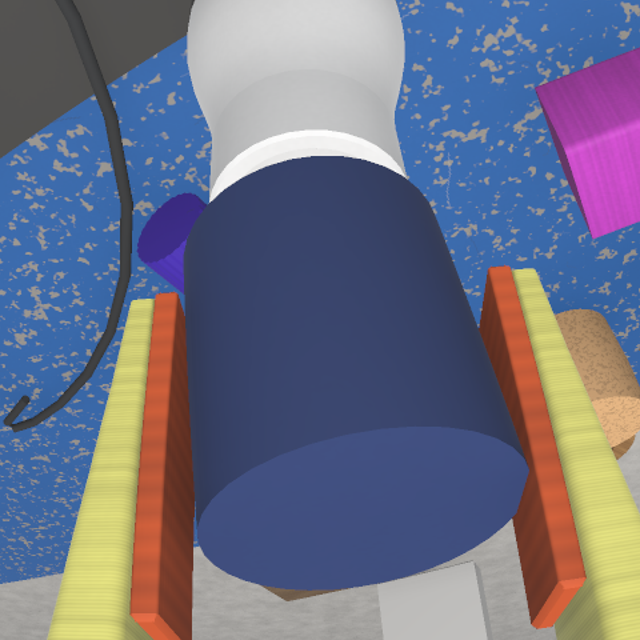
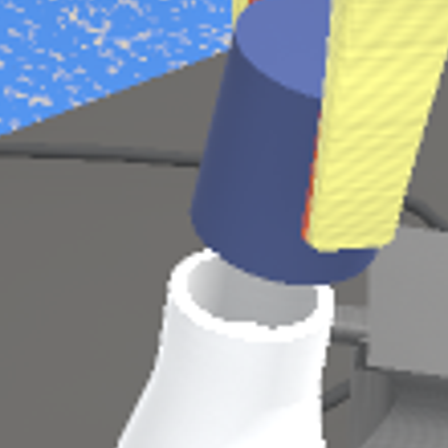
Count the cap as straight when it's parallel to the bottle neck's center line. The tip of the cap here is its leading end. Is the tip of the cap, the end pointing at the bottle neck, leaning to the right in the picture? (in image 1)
No
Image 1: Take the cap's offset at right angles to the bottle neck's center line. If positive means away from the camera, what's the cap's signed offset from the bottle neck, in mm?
-3.2 mm
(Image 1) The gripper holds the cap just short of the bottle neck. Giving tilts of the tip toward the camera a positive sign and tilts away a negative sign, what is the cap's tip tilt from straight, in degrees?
-3°
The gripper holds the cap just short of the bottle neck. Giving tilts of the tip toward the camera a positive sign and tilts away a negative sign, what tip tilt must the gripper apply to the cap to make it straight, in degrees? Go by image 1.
+3°
